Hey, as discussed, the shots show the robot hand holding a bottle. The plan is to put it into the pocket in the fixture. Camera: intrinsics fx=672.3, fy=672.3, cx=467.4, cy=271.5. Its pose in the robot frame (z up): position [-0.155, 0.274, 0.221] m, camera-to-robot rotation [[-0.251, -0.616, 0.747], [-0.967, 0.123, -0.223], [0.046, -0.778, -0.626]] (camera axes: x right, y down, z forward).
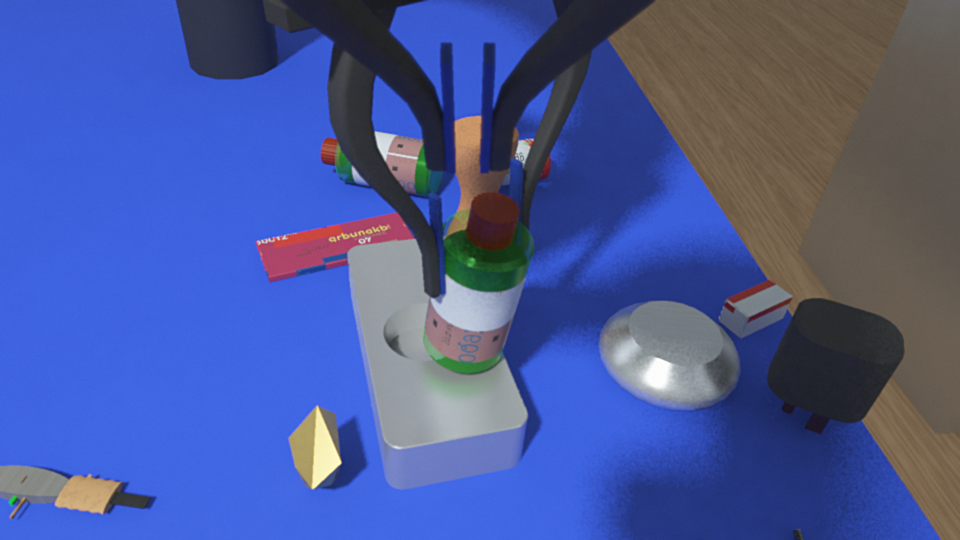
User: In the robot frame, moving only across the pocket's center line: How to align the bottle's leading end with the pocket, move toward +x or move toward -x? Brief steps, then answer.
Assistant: Move to the right ≈ -15.6 mm, along [-0.25, -0.97, 0.00]
Move away from the viewer ≈ 9.9 mm, along [0.97, -0.25, 0.00]
x: -15.6 × -0.25 + 9.9 × 0.97 = 13.5 mm
Final answer: +x

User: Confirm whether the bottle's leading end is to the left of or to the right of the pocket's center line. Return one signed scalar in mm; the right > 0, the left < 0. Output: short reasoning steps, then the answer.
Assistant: Bottom at (462, 343), pocket at (425, 330)
Gap along the axis ≈ 2.9 mm
Pushed straight in, it lands at (462, 348)
Its miss has a component of 37.8 px to the right
Scale that way ≈ 2.42 px/mm
Offset = 37.8 / 2.42 = 15.6 mm
Final answer: +15.6

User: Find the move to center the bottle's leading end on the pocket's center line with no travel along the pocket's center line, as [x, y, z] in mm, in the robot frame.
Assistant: [13.4, 12.7, 0.0]

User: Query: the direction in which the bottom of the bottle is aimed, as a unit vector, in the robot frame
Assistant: [0.12, 0.09, -0.99]

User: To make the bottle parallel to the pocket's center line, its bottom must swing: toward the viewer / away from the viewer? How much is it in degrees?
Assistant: toward, 5°

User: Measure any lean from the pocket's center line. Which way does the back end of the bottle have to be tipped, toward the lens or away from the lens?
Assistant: Away from the lens

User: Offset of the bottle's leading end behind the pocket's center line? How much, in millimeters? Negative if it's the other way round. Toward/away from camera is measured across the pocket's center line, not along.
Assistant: -9.9

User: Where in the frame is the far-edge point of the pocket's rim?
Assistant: (426, 303)

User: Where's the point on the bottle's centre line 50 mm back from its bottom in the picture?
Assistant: (484, 253)

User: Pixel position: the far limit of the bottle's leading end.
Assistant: (463, 317)

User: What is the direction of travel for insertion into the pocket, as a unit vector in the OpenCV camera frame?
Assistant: [-0.05, 0.78, 0.63]

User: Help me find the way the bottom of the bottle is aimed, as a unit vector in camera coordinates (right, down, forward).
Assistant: [-0.16, 0.71, 0.69]

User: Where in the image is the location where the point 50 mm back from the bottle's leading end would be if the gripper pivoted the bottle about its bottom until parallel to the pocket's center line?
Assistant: (468, 244)
